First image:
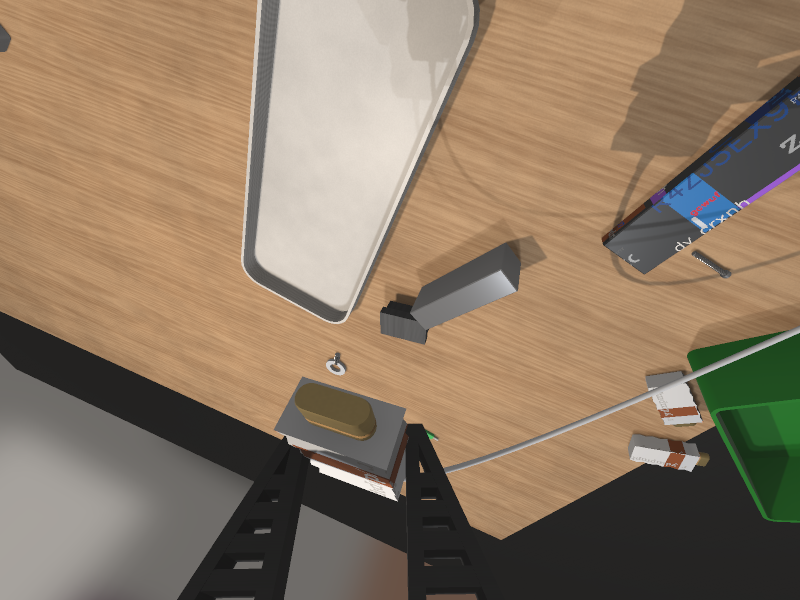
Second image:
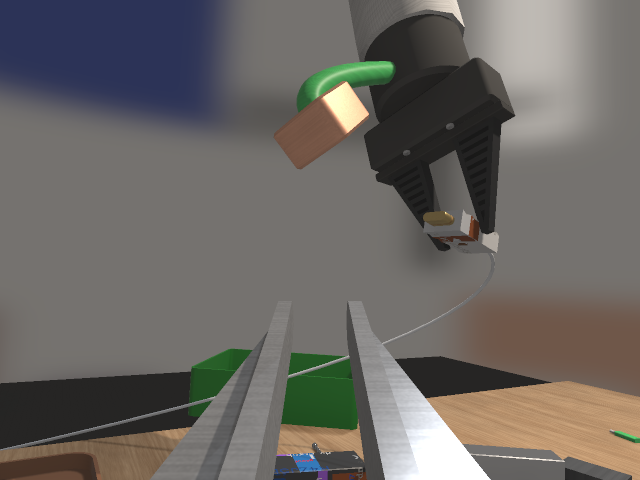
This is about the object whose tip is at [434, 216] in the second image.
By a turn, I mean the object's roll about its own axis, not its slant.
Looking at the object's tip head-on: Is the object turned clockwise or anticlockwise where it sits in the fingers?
clockwise

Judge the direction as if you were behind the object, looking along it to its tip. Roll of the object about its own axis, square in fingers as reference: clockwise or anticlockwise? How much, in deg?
anticlockwise, 19°

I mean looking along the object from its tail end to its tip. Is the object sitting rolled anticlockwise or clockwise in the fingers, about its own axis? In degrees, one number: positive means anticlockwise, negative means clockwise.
+19
